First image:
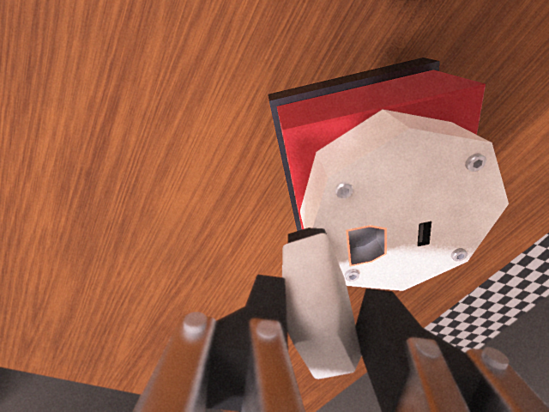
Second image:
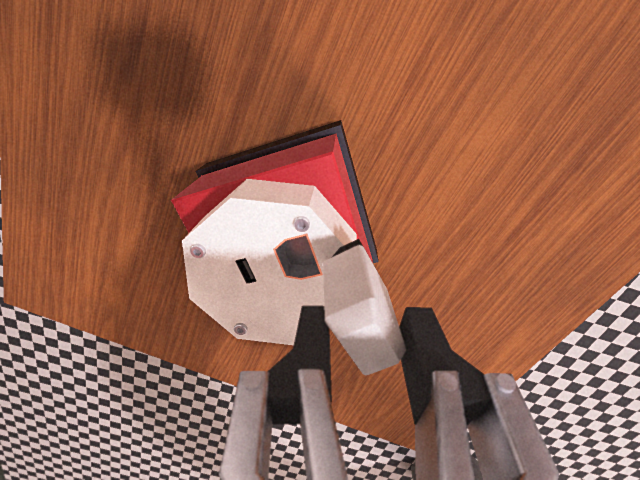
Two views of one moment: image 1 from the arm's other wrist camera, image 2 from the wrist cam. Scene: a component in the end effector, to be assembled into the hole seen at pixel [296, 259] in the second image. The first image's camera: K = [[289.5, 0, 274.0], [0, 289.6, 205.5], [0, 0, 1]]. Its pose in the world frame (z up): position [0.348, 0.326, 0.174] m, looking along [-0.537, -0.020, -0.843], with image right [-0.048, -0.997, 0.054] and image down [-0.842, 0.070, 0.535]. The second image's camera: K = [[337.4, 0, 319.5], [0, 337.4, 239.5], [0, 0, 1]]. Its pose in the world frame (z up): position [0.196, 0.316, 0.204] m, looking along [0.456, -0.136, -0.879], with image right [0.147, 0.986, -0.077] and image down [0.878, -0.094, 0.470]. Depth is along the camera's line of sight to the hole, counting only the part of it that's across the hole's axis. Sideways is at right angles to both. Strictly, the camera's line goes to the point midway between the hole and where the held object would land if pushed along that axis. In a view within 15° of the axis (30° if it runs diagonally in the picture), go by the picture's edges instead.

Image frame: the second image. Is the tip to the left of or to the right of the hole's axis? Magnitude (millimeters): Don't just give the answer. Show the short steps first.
Tip at [352, 263], hole at [296, 259]
Gap along the axis ≈ 1.5 mm
Pushed straight in, it lands at [352, 261]
Its miss has a component of 55.8 px to the right
Scale that way ≈ 2.39 px/mm
Offset = 55.8 / 2.39 = 23.3 mm
Answer: 23.3 mm right
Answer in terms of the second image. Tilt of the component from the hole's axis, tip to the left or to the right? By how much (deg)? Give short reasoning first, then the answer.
Tip at [352, 263]
30 mm back along its center line: [362, 311]
If it were straight, that would be at [353, 310]
The difference has a component of 8.5 px to the right
At about 3.0 px/mm, that's 8.5 / 3.0 = 2.8 mm
Its rear end leans asin(2.8 / 30) = 5° that way, so its tip points to the left
Answer: 5° left
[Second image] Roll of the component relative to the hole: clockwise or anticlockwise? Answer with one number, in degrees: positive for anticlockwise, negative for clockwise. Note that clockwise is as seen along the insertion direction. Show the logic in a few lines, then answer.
Across its tip, its midline runs from [337, 270] to [368, 255]
Matched to the hole, that would run from [336, 267] to [369, 258]
So it's rolled about 11° anticlockwise
Answer: 11
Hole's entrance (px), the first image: [367, 245]
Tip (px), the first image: [312, 245]
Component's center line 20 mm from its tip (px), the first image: [316, 282]
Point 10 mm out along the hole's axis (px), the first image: [375, 262]
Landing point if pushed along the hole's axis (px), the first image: [312, 243]
